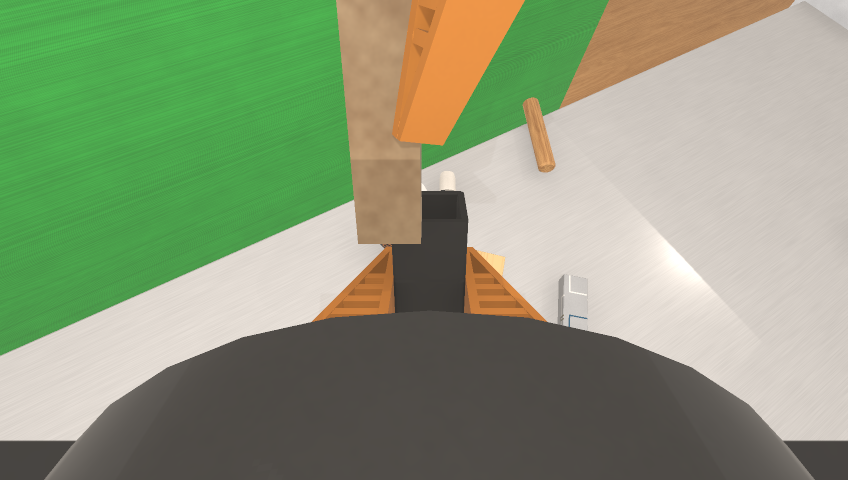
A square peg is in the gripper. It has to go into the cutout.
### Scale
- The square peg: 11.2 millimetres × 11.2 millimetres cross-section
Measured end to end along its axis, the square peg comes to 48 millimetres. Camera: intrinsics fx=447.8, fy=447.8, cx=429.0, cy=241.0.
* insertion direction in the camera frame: [0.00, 0.87, 0.49]
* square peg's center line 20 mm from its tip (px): [386, 123]
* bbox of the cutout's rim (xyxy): [398, 193, 460, 218]
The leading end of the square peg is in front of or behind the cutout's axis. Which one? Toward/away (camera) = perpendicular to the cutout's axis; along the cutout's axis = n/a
in front
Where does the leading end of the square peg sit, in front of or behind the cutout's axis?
in front
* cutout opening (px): [429, 205]
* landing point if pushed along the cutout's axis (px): [391, 232]
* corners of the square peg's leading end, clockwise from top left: [365, 216], [421, 216], [421, 243], [358, 243]
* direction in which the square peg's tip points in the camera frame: [0.00, 0.87, 0.49]
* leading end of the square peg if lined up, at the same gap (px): [429, 202]
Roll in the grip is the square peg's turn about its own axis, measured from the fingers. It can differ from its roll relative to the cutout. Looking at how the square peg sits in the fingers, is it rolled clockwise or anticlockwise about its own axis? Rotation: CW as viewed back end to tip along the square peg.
clockwise
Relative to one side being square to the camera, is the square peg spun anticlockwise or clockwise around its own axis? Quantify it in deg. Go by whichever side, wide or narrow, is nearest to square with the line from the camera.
clockwise, 5.4 degrees
